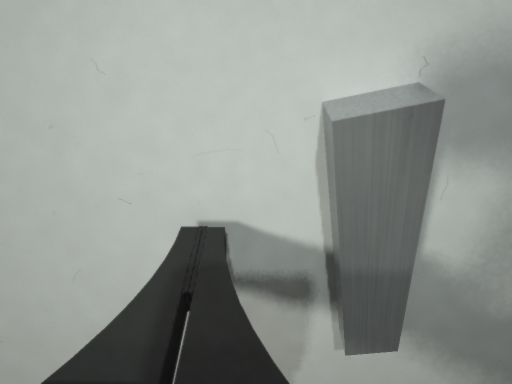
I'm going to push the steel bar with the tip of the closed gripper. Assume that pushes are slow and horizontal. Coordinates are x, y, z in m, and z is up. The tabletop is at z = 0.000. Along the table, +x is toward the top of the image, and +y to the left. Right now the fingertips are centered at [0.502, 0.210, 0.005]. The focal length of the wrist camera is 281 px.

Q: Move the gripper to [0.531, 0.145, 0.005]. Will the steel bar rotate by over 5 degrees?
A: Yes.

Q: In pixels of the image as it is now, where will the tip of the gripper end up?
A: [396, 173]

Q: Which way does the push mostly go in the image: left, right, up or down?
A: right

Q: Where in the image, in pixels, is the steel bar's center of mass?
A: [370, 261]

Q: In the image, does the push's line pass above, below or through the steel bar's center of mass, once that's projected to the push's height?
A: Above it

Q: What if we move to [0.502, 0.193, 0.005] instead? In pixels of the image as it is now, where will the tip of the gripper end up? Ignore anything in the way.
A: [247, 235]

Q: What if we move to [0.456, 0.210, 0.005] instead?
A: [215, 303]
